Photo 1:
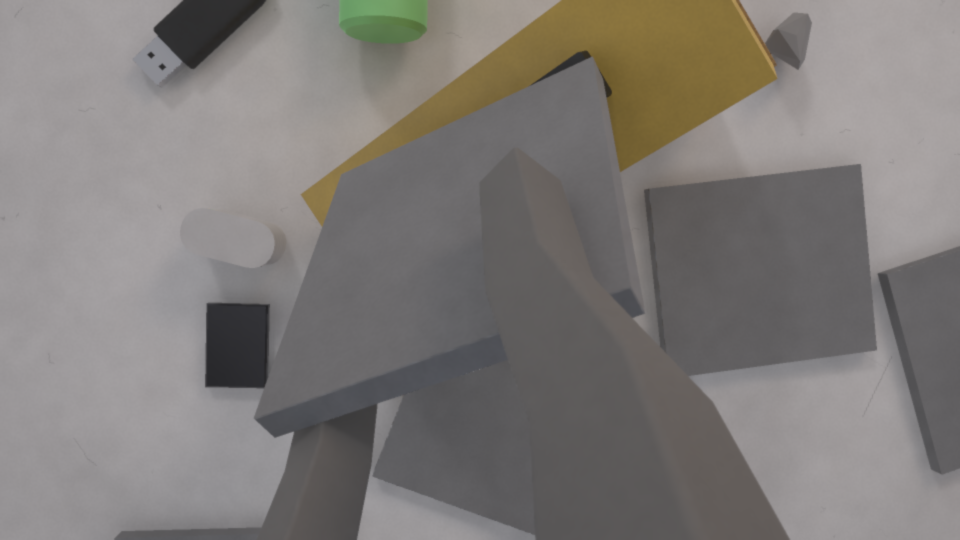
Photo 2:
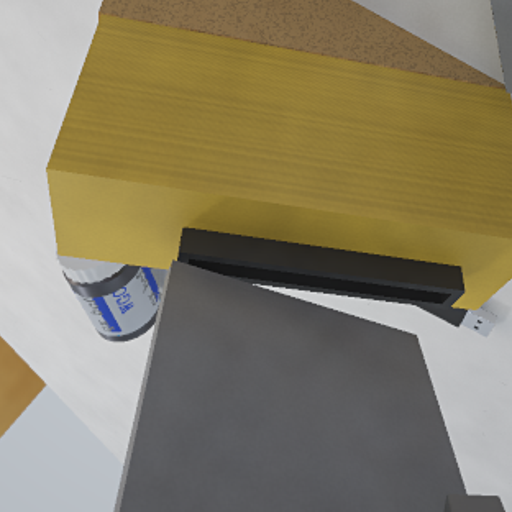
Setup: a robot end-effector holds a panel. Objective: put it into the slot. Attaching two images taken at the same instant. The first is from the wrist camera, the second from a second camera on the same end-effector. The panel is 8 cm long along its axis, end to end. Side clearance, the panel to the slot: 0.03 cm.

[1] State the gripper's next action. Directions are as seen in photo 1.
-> Tilt the panel's rear end 25 degrees toward the top of the picture and 6 degrees further from the camera, pivoting on its leading end. Twist it 10 degrees anticlockwise, as seen from its rear end. Move the panel 7.0 mm toward the bottom of the picture and 4.3 mm further from the camera. Then push it straight in.
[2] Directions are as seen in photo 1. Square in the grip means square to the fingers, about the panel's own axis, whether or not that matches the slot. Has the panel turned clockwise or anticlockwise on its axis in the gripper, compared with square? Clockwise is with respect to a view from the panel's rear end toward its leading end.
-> clockwise
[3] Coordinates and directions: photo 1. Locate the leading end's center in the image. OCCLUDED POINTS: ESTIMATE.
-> x=464, y=128
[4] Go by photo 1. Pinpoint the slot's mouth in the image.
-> x=468, y=158
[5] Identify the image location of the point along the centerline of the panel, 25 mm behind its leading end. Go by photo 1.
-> x=457, y=184
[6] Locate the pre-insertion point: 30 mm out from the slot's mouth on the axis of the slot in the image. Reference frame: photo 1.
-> x=420, y=182
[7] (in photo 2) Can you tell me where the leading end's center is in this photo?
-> x=295, y=306
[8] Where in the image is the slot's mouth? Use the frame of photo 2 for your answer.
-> x=321, y=282
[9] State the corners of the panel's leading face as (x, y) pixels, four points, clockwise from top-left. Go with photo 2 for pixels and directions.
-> x=172, y=259, x=416, y=334, x=406, y=349, x=165, y=277
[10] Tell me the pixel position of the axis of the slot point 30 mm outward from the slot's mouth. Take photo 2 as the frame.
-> x=320, y=403
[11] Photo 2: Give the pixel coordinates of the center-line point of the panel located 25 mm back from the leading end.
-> x=300, y=381
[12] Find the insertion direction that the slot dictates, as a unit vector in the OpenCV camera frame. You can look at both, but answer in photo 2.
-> [0.04, -0.76, 0.65]
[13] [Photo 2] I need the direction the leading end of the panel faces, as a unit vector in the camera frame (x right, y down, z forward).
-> [-0.05, -0.40, 0.91]
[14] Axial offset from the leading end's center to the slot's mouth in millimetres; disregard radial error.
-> 4.7 mm
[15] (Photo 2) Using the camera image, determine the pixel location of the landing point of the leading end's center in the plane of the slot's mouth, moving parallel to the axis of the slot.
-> x=295, y=289
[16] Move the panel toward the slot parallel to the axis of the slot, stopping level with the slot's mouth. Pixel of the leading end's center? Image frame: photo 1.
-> x=471, y=126
